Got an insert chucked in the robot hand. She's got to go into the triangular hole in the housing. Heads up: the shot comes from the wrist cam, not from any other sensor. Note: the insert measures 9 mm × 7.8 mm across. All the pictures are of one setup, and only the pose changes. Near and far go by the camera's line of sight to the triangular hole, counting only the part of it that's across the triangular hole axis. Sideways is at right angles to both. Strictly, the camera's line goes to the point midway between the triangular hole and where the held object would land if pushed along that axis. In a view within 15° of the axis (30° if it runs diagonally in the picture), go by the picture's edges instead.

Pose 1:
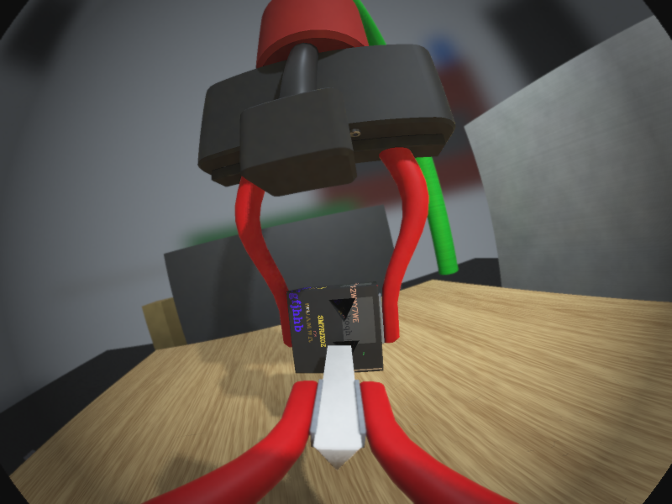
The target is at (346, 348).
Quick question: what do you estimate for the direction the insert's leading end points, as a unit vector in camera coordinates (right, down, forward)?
[0.02, 0.00, 1.00]

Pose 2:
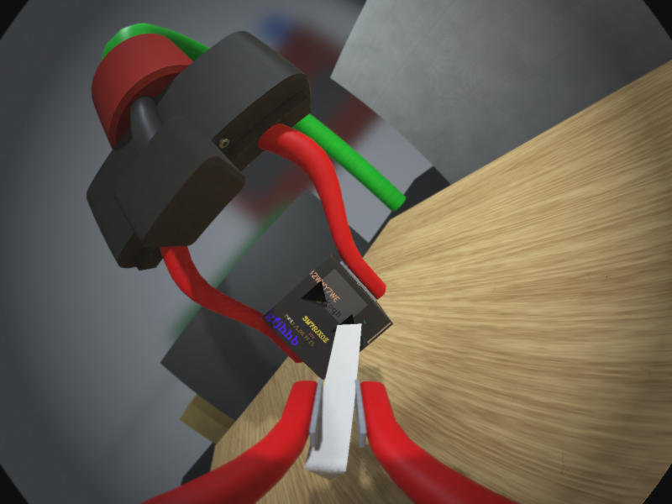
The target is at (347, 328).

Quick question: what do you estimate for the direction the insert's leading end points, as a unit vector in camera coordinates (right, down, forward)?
[0.13, -0.34, 0.93]

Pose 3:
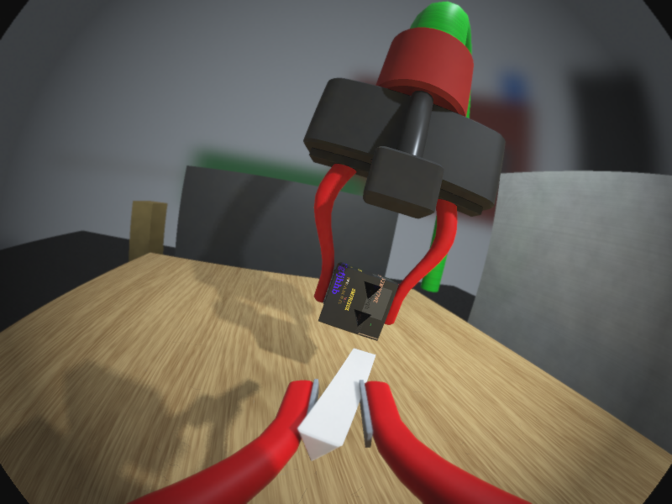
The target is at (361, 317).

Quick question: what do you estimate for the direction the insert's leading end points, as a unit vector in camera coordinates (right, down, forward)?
[0.26, 0.07, 0.96]

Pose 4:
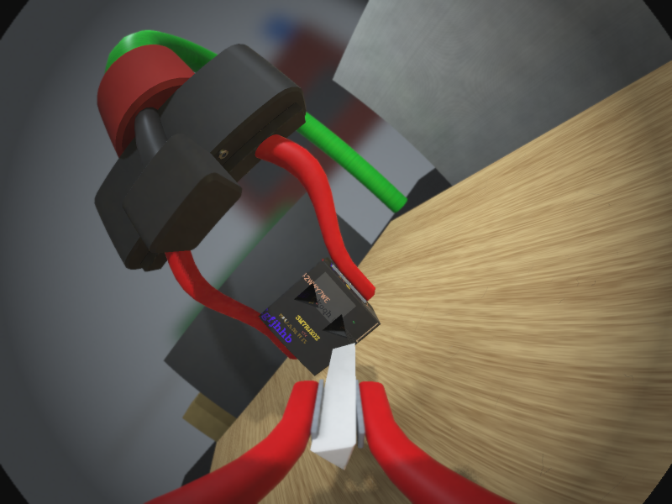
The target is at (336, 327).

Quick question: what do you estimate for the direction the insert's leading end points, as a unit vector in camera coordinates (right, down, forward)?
[0.07, 0.00, 1.00]

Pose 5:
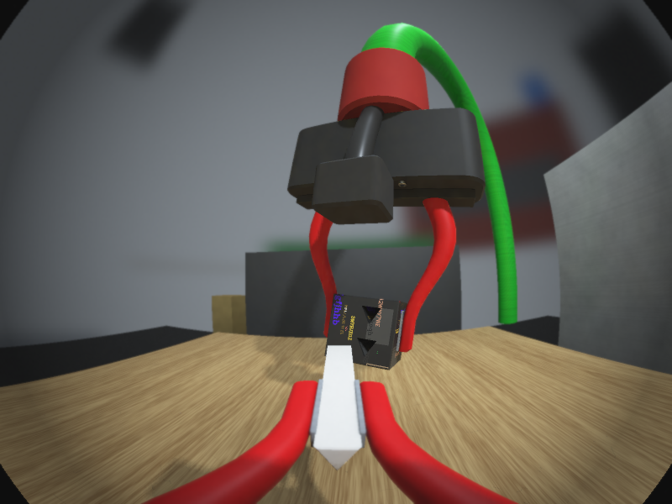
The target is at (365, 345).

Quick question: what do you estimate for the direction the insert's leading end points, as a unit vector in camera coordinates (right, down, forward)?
[0.02, 0.00, 1.00]

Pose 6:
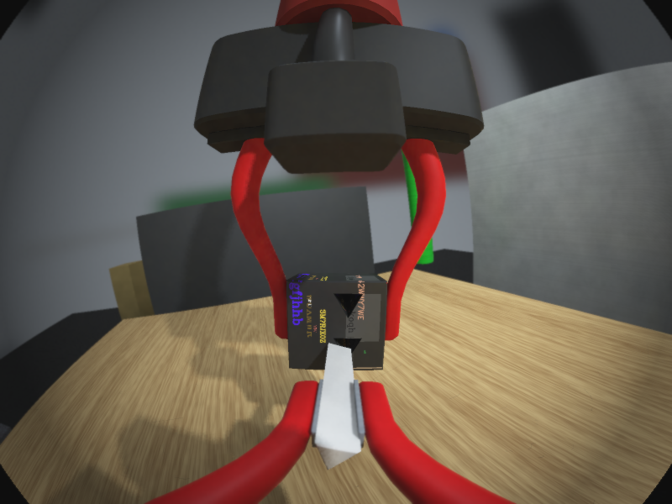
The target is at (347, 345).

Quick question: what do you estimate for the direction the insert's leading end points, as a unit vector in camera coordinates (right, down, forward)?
[0.02, 0.00, 1.00]

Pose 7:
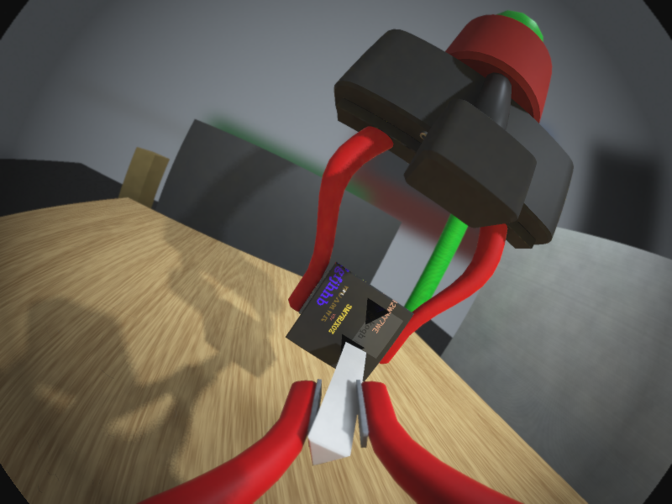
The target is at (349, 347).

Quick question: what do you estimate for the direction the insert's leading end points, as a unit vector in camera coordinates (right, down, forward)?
[0.16, 0.00, 0.99]

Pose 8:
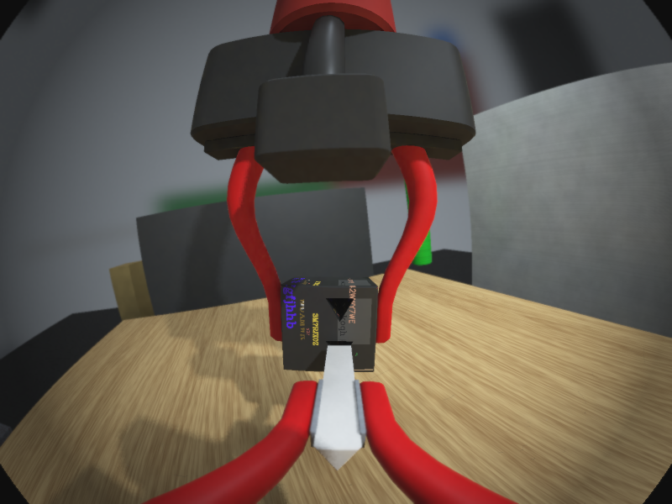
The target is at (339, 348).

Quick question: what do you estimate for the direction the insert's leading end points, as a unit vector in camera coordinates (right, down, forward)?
[0.02, 0.00, 1.00]
